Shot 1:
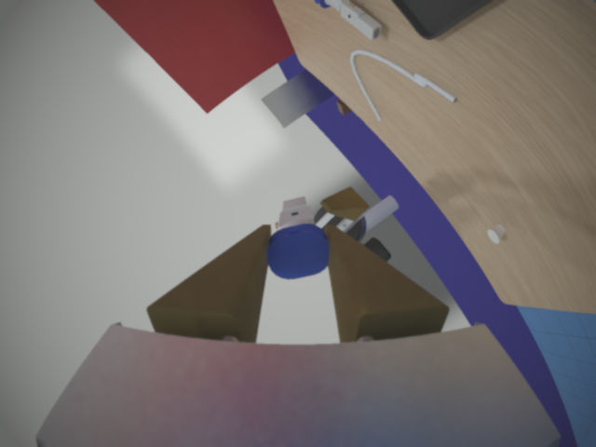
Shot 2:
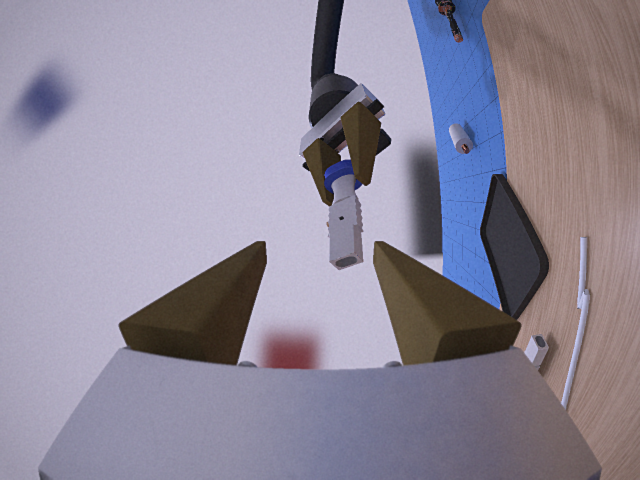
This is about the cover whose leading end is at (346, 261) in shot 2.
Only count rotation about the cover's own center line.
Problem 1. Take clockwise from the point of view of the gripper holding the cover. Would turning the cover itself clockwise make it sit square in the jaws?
Yes
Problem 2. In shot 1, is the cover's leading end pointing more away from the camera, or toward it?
Away
